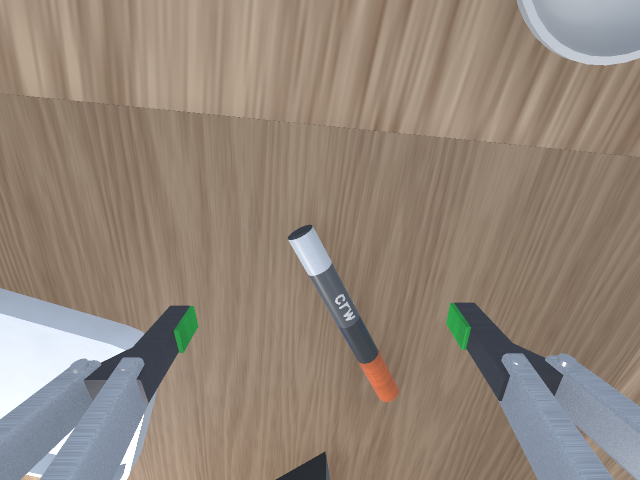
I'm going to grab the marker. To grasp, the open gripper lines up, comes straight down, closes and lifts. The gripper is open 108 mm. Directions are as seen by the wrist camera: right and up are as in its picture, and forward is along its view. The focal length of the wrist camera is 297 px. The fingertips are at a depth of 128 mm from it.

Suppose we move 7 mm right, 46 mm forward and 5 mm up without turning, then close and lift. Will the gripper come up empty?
Yes

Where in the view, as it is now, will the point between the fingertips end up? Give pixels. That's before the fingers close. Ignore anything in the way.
(332, 286)

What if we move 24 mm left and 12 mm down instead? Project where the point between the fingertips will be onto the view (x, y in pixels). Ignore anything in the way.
(266, 342)

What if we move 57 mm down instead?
(321, 446)
